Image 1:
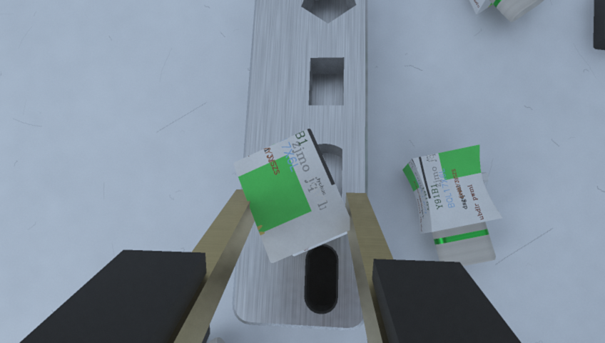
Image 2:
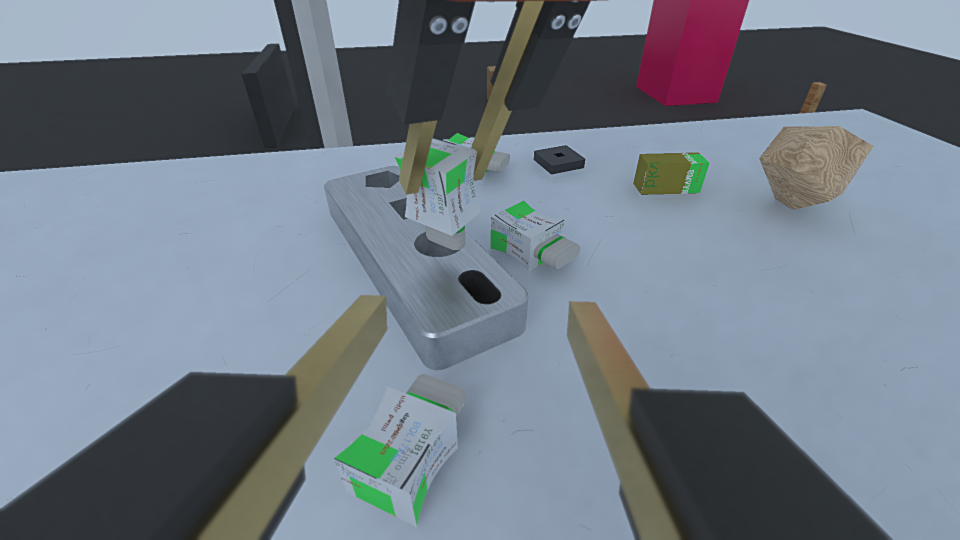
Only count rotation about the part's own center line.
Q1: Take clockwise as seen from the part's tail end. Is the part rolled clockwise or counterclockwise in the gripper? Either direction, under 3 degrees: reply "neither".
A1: Counterclockwise
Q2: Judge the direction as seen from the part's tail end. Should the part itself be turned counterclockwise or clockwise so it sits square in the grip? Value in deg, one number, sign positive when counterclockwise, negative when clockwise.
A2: -24.7
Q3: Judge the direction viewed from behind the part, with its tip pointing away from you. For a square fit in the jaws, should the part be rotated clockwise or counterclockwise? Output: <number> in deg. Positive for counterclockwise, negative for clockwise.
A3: -24.7
